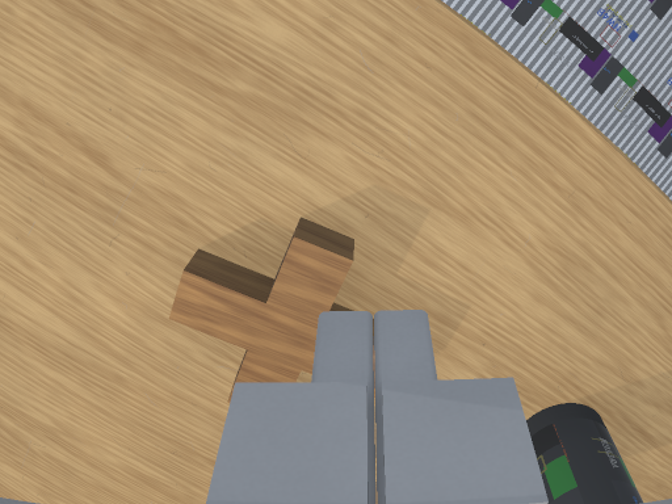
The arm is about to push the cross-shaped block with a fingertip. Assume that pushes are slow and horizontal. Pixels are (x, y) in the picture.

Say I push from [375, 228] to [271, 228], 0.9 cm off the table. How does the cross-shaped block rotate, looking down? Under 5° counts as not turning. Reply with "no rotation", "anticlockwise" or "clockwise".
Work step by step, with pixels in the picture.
In the picture, it goes mostly left.
The center of mass is at [287, 324]. Projected to the push's height, it's at [288, 320].
The push's line passes above the center of mass.
Pushing left, above the center of mass, turns it counterclockwise.
Answer: anticlockwise
